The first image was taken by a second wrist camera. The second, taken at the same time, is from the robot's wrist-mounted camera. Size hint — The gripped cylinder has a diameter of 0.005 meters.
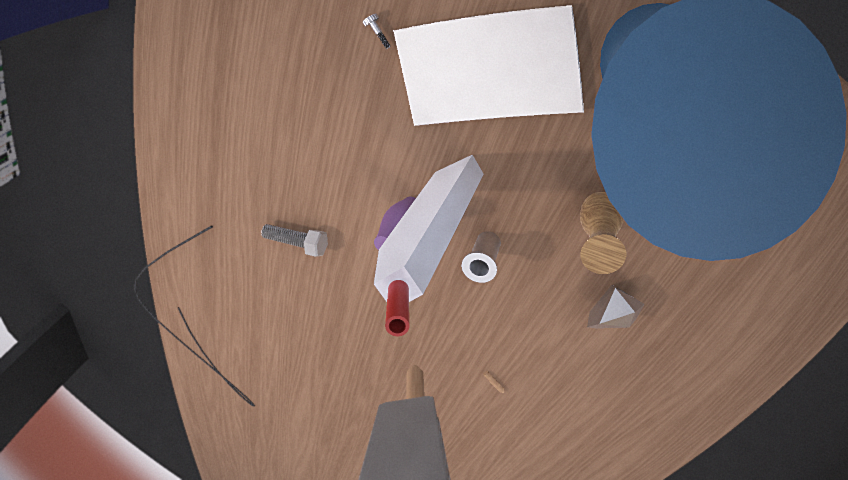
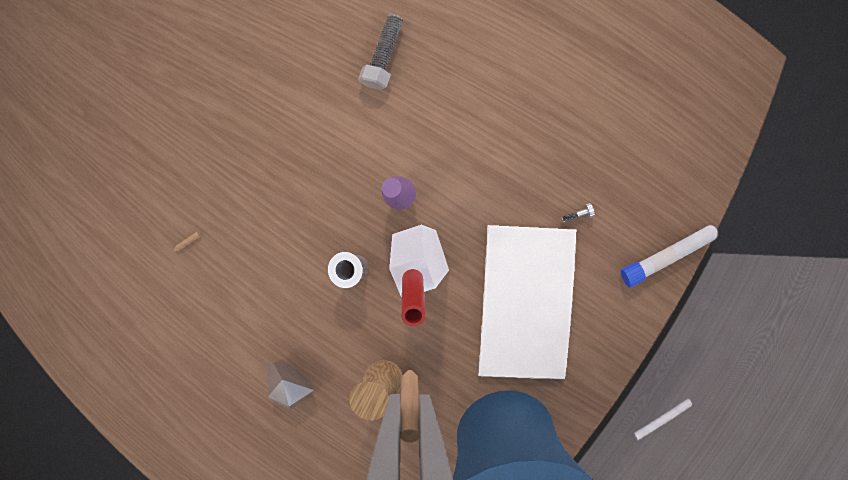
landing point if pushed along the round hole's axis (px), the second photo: (409, 329)
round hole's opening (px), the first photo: (397, 326)
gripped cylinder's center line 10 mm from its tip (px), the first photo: (415, 388)
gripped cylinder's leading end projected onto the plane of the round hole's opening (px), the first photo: (413, 326)
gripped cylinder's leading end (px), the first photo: (415, 367)
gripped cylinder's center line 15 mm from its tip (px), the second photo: (409, 405)
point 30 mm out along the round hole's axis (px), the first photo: (395, 379)
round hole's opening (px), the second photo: (413, 316)
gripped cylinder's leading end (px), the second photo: (409, 372)

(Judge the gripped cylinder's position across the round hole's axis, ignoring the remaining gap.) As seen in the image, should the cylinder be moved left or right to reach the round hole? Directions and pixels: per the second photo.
Right

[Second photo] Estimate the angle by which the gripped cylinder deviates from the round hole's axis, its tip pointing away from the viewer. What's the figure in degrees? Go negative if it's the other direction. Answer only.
1

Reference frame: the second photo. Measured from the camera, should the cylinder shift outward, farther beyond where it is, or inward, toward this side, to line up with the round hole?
Inward

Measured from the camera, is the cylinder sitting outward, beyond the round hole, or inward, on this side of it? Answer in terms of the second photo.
Outward
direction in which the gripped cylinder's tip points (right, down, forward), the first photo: [-0.02, -0.36, 0.93]
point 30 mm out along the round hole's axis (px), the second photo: (414, 370)

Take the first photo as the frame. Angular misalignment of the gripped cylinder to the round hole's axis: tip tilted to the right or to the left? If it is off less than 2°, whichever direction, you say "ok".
ok
